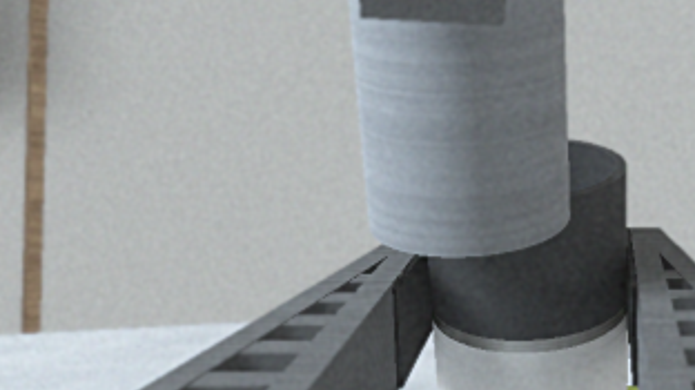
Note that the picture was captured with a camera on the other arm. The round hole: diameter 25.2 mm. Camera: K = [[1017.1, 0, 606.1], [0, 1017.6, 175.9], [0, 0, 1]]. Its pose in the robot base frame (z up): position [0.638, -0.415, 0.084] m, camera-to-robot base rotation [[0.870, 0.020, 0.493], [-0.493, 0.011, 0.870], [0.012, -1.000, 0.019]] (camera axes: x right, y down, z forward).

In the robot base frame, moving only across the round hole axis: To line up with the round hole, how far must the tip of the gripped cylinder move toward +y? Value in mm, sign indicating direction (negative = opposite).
13.8

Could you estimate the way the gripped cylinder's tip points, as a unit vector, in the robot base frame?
[0.19, 0.29, -0.94]

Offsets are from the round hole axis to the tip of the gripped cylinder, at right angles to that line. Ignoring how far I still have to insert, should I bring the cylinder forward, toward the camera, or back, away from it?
I should bring it back.

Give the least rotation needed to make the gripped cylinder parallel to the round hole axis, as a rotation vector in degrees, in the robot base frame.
[0, 0, 0]

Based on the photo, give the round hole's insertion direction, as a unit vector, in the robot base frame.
[0.19, 0.29, -0.94]

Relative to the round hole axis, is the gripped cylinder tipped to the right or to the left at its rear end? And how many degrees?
0 deg
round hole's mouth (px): (525, 166)
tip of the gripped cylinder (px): (470, 217)
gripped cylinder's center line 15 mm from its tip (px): (463, 95)
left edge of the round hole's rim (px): (433, 170)
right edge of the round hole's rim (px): (615, 162)
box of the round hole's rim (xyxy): [433, 140, 615, 197]

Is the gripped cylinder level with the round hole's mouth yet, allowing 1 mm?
yes
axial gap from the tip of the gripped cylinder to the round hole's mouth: 0.2 mm
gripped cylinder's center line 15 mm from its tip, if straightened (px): (463, 95)
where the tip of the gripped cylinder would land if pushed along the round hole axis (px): (470, 218)
